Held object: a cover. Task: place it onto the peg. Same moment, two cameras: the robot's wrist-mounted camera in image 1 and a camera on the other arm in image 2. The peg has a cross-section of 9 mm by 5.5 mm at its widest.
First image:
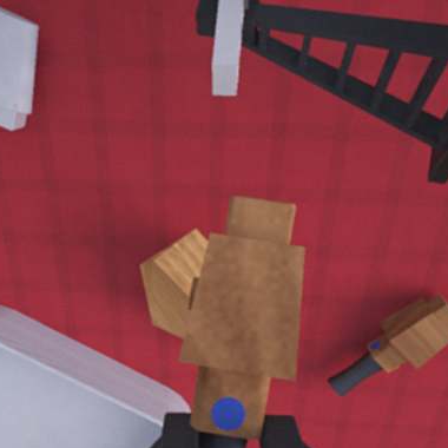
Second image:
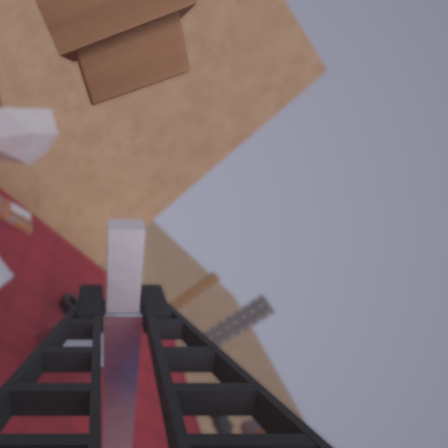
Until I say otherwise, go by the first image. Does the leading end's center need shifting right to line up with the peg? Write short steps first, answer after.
Leading end at (260, 208), peg at (224, 80)
Gap along the axis ≈ 32.0 mm
Pushed straight on, it lands at (269, 81)
Its miss has a component of 44.5 px right
Scale that way ≈ 4.42 px/mm
Offset = 44.5 / 4.42 = 10.1 mm
So: No
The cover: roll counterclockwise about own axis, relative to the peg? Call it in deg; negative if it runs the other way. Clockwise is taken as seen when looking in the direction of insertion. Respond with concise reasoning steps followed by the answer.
Across its leading end, its midline runs from (229, 203) to (291, 212)
Matched to the peg, that would run from (229, 204) to (291, 212)
So it's rolled about 2° clockwise
So: -2
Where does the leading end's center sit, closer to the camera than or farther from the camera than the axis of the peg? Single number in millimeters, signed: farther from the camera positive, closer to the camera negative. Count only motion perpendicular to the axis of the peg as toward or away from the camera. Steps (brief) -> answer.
The first image: leading end at (260, 208), peg at (224, 80)
The second image: leading end at (137, 88), peg at (125, 224)
Let g be the gap along the axis, d the offset away from the first image's camera, and s the offset to the right in the first image
s ≈ 10.1 mm
In the first image it looks 22.8 mm out along the axis: 0.73 g + 0.68 d - 0.04 s = 22.8
In the second image it looks 1.1 mm across the axis (right is positive): -1.0 d + 0.07 s = 1.1
Solving: g = 32.2 mm, d = -0.4 mm
So: -0.4
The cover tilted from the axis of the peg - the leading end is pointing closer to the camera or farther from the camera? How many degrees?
Closer, 18°
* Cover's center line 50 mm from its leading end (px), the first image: (222, 440)
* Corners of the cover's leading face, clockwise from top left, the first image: (230, 194), (297, 203), (286, 220), (229, 211)
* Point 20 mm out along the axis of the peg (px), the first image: (217, 156)
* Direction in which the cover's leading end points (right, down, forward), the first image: [0.15, -0.99, -0.07]
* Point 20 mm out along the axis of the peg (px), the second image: (129, 143)
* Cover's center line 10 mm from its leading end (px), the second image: (121, 25)
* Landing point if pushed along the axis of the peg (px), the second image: (129, 245)
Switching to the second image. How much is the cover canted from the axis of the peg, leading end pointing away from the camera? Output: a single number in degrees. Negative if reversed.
-3
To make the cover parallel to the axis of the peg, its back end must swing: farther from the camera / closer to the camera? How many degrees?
Closer, 3°
